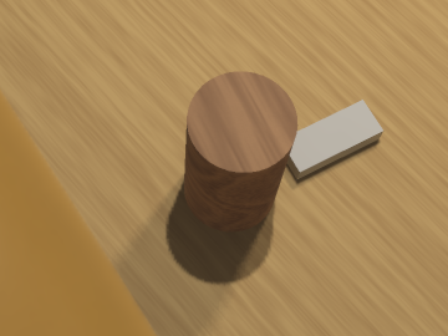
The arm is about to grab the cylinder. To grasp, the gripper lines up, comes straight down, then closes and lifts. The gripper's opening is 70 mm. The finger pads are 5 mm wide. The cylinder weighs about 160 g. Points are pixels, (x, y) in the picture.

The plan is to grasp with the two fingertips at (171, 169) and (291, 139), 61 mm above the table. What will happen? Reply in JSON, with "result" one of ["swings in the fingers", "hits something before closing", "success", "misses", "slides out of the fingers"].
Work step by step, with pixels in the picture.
Way in: clear.
The fingers overlap it by 43 mm from their tips.
Width at the pads: 56 mm
Once gripped, the pads press on it head-on.
Weight: about 160 g
Center of mass: (235, 157), 1 mm horizontally from the middle of where it's gripped
The pads can hold that.
Answer: {"result": "success"}
